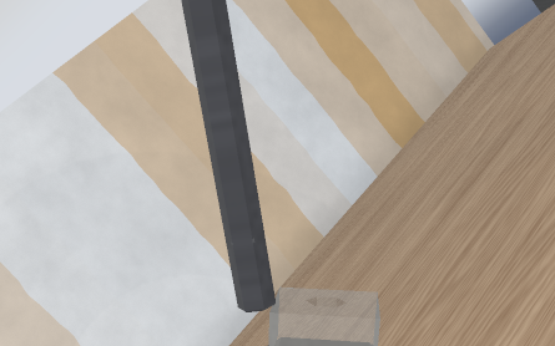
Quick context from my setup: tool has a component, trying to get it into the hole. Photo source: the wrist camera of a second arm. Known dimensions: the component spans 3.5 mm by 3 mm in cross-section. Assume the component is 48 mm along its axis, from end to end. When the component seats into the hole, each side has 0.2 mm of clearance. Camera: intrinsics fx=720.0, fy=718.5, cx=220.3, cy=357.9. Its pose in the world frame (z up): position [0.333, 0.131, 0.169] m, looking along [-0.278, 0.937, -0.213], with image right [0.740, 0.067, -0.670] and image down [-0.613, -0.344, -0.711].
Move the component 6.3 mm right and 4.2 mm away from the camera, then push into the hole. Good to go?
No. Swing the component's tail end 11° right, pivoting on its leading end. Then make that move, and guide it straight in.
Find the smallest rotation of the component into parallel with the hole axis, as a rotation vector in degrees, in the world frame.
[0, 11, 0]
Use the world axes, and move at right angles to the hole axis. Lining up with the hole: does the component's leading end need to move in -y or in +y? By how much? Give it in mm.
+y, 4.0 mm
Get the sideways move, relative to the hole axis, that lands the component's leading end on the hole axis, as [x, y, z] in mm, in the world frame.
[4.8, 4.0, -4.4]
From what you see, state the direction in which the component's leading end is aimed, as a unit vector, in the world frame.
[-0.52, 0.01, -0.85]
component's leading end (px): (257, 307)
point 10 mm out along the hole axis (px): (332, 194)
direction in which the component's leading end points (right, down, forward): [0.18, 0.92, 0.34]
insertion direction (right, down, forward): [-0.01, 0.94, 0.35]
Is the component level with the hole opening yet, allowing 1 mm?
yes
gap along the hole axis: 0.4 mm
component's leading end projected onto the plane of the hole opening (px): (257, 311)
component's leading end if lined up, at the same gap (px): (326, 297)
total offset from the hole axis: 7.6 mm
